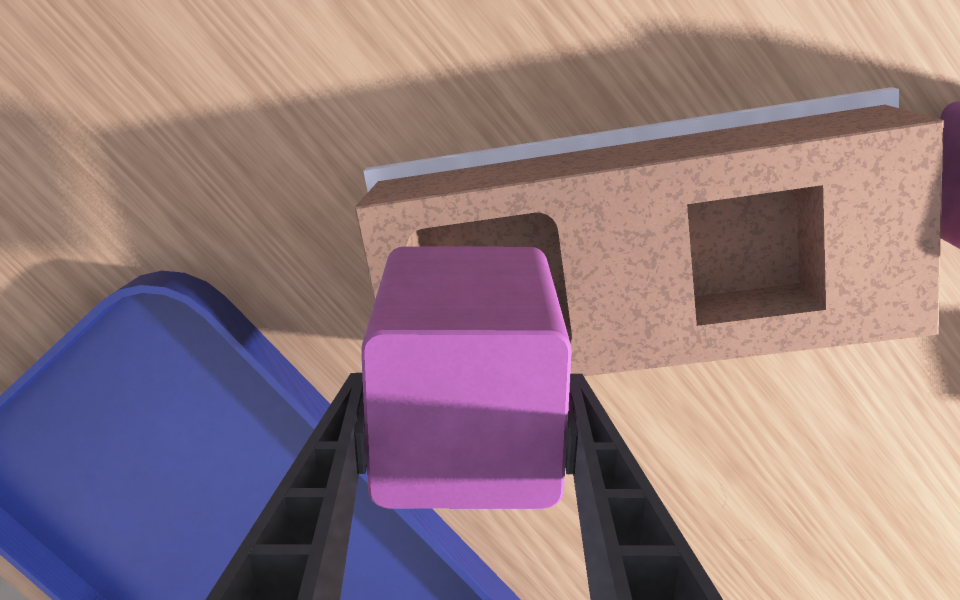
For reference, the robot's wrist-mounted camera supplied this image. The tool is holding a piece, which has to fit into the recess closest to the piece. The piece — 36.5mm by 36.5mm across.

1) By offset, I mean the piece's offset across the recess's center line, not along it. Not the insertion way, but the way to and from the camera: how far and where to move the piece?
0.8 mm farther from the camera
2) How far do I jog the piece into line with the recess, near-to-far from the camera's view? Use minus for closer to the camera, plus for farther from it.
+0.8 mm
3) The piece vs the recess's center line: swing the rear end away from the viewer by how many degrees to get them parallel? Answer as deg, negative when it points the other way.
-1
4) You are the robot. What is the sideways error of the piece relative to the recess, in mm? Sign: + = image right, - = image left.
-4.5 mm
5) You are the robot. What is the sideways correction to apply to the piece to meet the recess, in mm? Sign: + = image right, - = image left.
+4.5 mm
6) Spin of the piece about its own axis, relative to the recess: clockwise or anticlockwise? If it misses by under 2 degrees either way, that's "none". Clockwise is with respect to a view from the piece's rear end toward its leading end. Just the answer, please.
Clockwise
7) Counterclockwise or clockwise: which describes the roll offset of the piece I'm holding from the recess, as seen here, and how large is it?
Clockwise, 10°.
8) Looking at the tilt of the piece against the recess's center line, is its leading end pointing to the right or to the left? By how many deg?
4 degrees left
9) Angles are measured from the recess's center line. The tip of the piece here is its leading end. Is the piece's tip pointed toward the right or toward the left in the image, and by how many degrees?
Toward the left, 4°
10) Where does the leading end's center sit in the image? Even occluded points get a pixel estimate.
x=466, y=320
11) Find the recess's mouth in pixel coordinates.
x=490, y=293
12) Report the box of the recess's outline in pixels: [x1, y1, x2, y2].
[402, 209, 574, 370]
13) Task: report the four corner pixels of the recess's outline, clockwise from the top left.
x=402, y=231, x=555, y=209, x=574, y=353, x=429, y=370
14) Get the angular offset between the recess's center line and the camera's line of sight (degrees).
19
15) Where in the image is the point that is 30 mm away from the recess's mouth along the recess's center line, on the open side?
x=483, y=335
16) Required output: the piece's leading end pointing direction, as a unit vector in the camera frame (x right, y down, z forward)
[0.00, -0.37, 0.93]
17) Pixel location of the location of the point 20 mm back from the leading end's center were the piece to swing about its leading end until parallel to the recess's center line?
x=459, y=353
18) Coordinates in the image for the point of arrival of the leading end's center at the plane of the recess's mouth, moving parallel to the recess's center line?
x=473, y=287
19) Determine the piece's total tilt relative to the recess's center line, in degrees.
4
